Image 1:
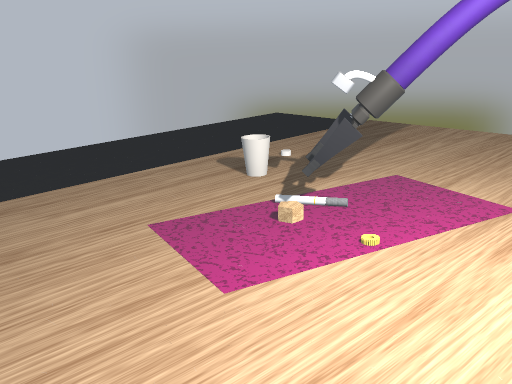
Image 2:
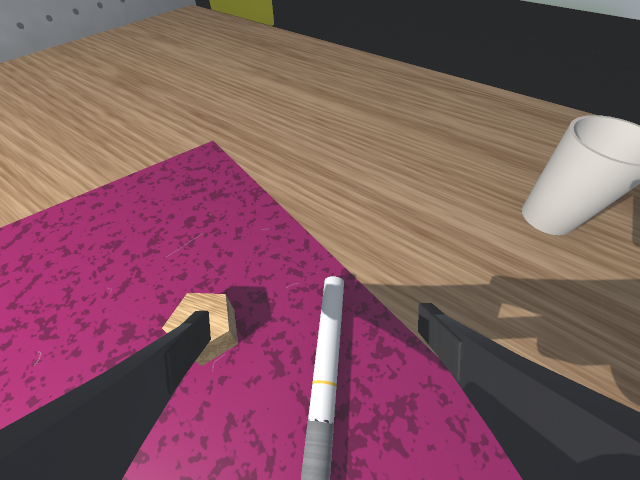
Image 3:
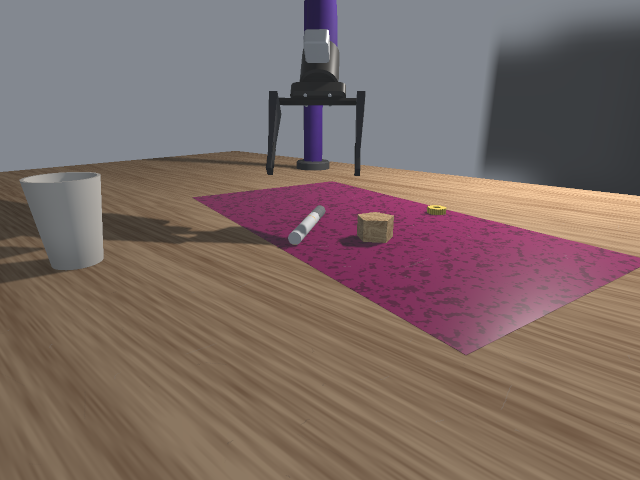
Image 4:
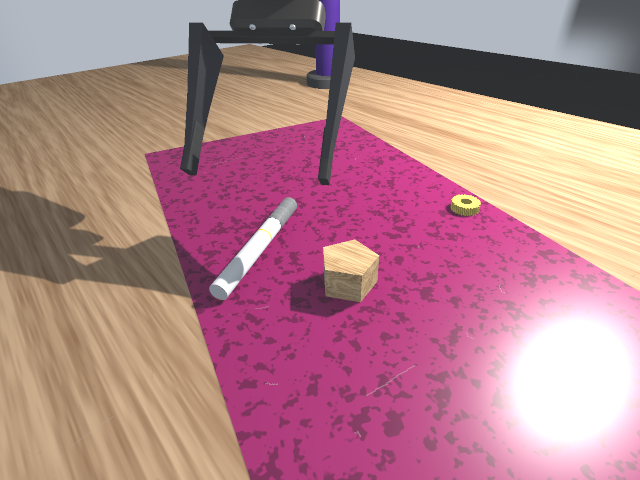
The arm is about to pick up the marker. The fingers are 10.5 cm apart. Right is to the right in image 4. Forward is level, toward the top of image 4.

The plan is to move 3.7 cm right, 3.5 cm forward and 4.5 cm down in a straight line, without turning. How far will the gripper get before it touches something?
All the way
